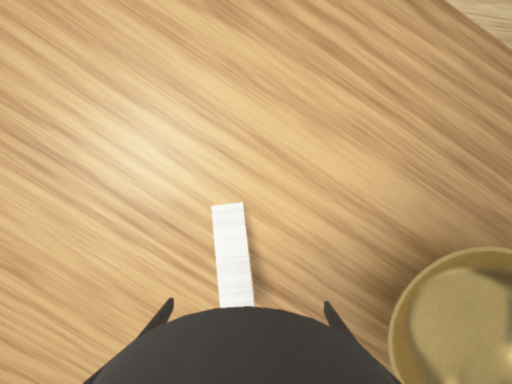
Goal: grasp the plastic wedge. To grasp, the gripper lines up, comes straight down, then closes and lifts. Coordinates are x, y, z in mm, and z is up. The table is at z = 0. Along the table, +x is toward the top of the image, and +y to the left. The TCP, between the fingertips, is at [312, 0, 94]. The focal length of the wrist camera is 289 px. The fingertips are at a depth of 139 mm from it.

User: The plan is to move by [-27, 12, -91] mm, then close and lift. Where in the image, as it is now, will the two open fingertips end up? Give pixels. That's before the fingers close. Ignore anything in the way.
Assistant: [190, 280] and [280, 282]

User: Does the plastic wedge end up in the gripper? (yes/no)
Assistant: yes

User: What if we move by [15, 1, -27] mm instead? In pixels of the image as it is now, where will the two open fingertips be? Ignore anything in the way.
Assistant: [184, 255] and [311, 258]

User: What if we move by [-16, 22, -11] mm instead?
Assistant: [138, 322] and [276, 325]

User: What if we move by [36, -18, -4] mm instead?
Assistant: [211, 227] and [360, 231]

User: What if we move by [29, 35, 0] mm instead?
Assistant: [97, 243] and [251, 247]
